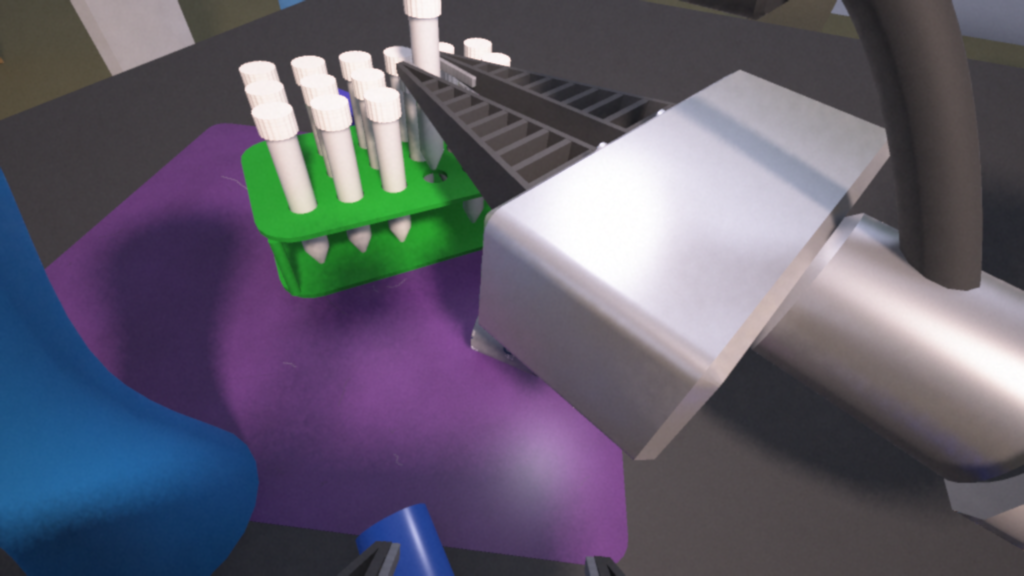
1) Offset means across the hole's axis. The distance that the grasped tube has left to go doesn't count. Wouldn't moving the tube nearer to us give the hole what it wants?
Yes
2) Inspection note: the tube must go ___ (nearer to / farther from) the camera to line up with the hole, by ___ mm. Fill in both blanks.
Nearer to, 7.1 mm
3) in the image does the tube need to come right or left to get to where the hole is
right
